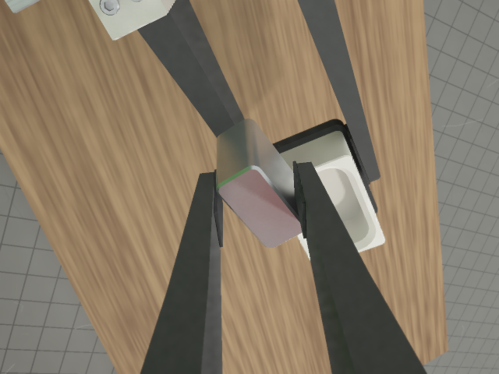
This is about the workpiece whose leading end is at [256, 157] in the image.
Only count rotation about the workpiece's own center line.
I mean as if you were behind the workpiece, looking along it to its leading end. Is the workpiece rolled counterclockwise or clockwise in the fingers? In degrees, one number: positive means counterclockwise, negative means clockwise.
29
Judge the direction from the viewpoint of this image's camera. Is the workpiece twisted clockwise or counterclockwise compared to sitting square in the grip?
Counterclockwise
